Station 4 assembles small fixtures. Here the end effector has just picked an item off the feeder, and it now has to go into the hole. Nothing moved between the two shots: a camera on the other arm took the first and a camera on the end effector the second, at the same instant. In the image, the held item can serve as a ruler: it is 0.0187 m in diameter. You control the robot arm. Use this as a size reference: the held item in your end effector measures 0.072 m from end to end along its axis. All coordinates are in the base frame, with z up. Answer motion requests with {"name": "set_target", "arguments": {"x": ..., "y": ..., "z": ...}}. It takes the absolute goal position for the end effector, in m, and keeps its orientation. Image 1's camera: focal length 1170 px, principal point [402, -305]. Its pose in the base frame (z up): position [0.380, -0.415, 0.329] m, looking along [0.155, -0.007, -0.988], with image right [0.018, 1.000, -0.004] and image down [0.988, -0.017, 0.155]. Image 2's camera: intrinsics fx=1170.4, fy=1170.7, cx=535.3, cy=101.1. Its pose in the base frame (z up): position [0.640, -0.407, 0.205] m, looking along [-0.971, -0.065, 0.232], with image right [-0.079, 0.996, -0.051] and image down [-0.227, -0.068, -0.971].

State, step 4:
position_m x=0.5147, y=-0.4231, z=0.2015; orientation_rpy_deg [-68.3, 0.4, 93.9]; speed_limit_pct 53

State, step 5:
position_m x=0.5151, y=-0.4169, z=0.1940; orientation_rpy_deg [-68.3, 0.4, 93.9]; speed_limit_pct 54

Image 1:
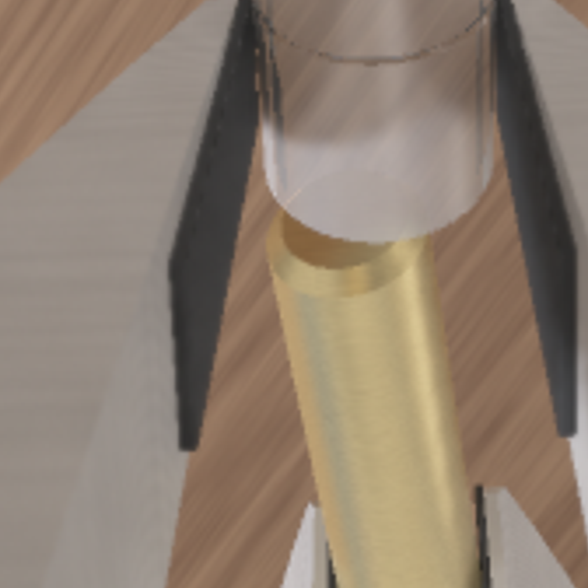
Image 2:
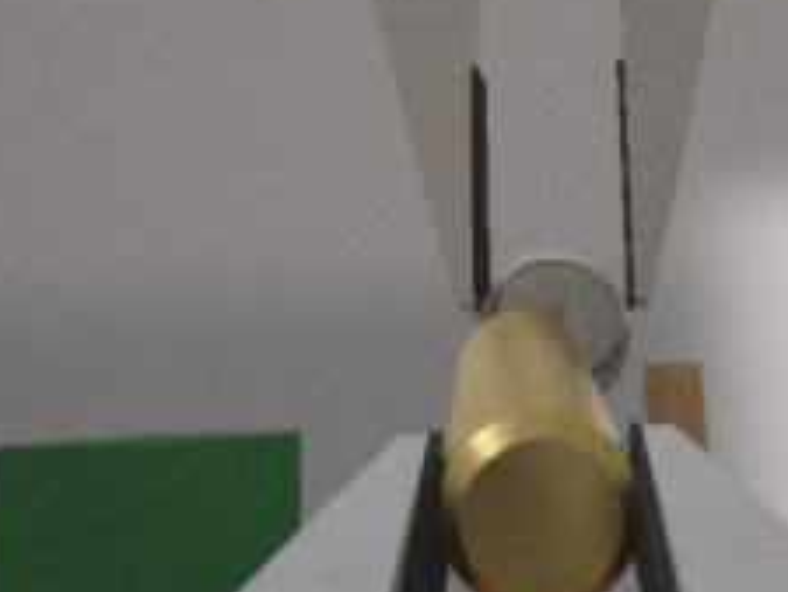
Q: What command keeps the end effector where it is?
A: {"name": "set_target", "arguments": {"x": 0.5151, "y": -0.4169, "z": 0.1940}}

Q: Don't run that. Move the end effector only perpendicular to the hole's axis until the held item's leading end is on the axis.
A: {"name": "set_target", "arguments": {"x": 0.5157, "y": -0.4126, "z": 0.1970}}
